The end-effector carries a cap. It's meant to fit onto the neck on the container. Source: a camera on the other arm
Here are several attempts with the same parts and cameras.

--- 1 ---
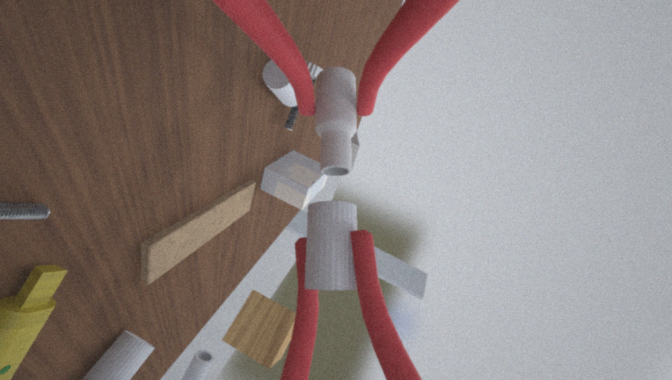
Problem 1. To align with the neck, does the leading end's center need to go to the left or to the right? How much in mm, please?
Right, 1.4 mm

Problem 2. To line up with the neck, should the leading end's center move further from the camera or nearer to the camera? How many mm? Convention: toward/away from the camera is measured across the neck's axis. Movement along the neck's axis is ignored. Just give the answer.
Further, 2.6 mm

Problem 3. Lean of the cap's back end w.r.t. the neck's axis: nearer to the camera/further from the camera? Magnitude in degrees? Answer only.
0°

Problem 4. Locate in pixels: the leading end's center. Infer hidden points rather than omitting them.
[332, 206]

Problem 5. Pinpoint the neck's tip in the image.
[335, 171]

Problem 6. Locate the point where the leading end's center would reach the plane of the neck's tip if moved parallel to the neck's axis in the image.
[332, 169]

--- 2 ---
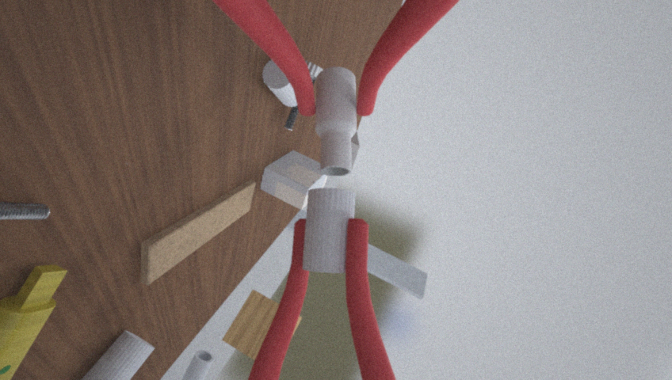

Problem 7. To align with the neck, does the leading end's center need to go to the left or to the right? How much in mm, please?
Right, 1.7 mm

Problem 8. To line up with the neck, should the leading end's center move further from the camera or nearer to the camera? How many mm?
Further, 0.6 mm

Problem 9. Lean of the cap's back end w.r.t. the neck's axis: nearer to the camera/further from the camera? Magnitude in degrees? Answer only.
Further, 6°

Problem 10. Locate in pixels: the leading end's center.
[331, 192]

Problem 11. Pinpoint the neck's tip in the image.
[335, 171]

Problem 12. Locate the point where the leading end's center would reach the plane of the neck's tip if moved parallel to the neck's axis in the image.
[331, 171]

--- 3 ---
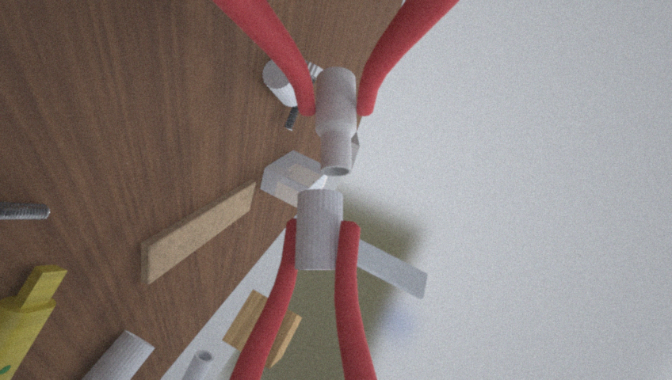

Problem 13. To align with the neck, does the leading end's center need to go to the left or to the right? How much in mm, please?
Right, 6.4 mm

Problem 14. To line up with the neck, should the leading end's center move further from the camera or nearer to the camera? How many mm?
Nearer, 5.1 mm

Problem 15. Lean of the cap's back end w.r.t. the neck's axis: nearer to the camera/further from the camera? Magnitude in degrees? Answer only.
0°

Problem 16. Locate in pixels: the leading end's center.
[320, 195]

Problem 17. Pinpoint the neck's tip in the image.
[335, 171]

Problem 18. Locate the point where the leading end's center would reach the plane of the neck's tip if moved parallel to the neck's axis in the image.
[320, 175]

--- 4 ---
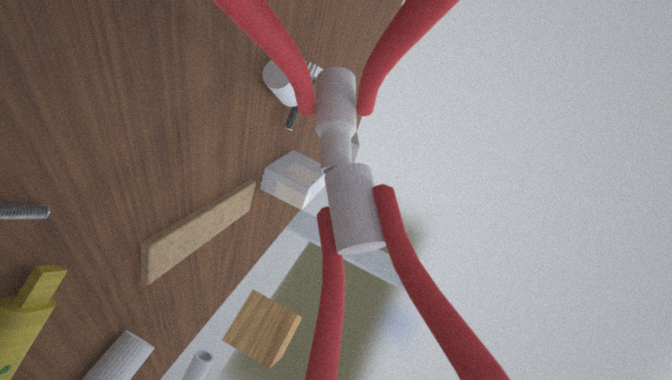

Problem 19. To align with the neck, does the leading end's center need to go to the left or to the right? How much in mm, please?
Left, 4.6 mm

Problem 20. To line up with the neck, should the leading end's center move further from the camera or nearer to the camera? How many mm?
Further, 2.6 mm

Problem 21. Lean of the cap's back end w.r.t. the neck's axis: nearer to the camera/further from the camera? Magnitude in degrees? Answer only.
Nearer, 6°

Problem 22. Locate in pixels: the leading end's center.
[347, 174]

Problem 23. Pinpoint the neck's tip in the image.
[335, 171]

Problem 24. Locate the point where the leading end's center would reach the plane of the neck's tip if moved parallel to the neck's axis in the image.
[347, 169]
